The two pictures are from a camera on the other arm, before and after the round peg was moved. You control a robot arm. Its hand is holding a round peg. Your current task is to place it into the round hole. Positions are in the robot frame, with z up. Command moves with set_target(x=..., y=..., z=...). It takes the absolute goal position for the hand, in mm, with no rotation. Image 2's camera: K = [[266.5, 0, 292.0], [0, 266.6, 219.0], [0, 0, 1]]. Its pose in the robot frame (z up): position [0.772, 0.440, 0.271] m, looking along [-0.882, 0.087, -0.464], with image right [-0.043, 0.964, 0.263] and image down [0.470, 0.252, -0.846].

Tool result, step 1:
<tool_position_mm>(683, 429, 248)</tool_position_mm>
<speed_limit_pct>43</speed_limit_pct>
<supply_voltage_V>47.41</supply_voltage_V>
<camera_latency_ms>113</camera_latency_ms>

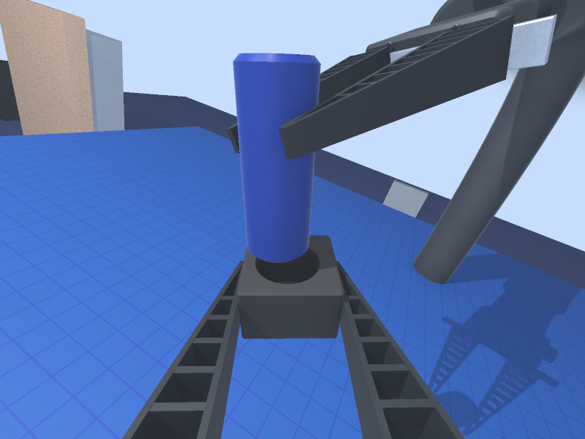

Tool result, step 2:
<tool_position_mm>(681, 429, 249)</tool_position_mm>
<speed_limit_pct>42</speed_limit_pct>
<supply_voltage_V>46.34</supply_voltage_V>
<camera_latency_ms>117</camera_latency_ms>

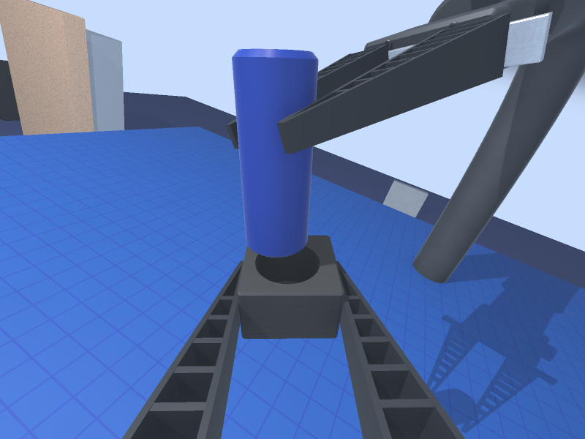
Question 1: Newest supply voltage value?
46.34 V
